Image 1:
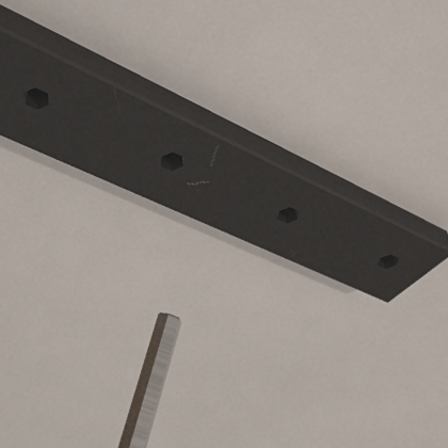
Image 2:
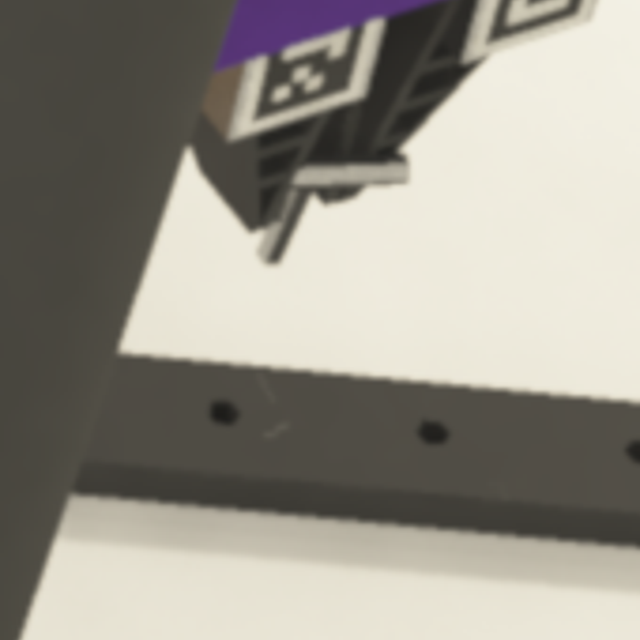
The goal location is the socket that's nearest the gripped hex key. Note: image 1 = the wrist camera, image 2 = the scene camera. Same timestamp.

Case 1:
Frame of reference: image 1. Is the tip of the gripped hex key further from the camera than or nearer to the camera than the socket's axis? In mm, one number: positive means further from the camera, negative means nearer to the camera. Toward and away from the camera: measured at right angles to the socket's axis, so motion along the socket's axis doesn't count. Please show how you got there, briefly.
Image 1: tip at [170, 316], socket at [172, 161]
Image 2: tip at [270, 253], socket at [223, 412]
Let g be the gap along the axis, d the offset away from image 1's camera, and s the offset to the right in image 1
s ≈ -0.8 mm
In image 1 it looks 21.3 mm out along the axis: 0.67 g + 0.75 d = 21.3
In image 2 it looks 19.3 mm out along the axis: 0.69 g - 0.5 d + 0.52 s = 19.3
Solving: g = 29.8 mm, d = 1.7 mm
Final answer: +1.7
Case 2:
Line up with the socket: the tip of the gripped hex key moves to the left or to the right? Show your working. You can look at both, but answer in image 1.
Tip at [170, 316], socket at [172, 161]
Gap along the axis ≈ 29.9 mm
Pushed straight in, it lands at [167, 169]
Its miss has a component of 4.7 px to the left
Scale that way ≈ 5.82 px/mm
Offset = 4.7 / 5.82 = 0.8 mm
Final answer: Right
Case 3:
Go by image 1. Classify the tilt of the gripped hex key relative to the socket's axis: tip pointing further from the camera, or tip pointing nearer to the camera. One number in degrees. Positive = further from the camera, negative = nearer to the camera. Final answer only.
-22
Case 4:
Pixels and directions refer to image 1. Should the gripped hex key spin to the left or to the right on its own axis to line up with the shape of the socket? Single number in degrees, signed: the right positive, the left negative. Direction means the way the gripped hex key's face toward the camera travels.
+7
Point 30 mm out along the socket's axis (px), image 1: [176, 308]
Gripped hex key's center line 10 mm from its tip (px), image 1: [148, 390]
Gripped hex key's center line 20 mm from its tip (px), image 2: [292, 203]
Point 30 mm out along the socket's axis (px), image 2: [266, 239]
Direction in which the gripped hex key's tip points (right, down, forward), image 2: [0.02, 0.32, 0.95]
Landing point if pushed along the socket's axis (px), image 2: [226, 425]
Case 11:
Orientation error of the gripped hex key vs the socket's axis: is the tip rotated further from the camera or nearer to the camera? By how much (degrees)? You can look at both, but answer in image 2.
28° further
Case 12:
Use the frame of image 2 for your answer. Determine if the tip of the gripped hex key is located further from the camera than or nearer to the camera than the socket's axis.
Nearer
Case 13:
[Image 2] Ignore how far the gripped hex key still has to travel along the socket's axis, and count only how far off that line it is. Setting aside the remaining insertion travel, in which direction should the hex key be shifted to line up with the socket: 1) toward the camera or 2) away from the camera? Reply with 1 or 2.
2
